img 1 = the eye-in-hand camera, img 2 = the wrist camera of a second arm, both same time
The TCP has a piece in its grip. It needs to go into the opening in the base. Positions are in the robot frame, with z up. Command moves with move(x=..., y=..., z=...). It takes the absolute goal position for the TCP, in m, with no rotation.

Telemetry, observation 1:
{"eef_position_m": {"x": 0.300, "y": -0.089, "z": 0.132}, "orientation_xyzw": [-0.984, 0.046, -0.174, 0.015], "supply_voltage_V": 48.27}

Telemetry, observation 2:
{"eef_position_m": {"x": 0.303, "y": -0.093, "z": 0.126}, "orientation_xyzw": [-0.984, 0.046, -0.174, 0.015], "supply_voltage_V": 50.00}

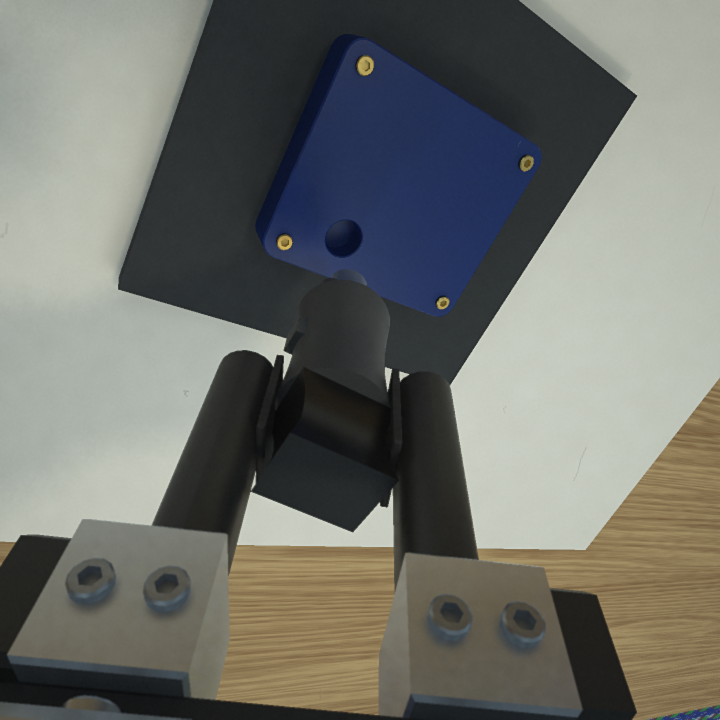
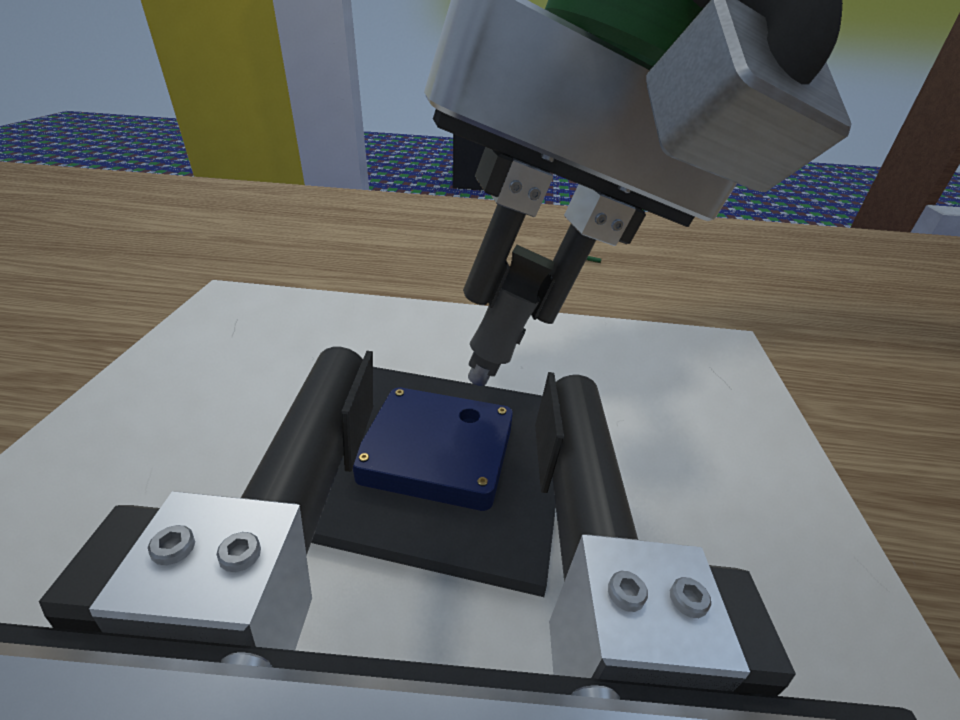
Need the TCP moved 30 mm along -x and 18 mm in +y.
move(x=0.273, y=-0.075, z=0.126)
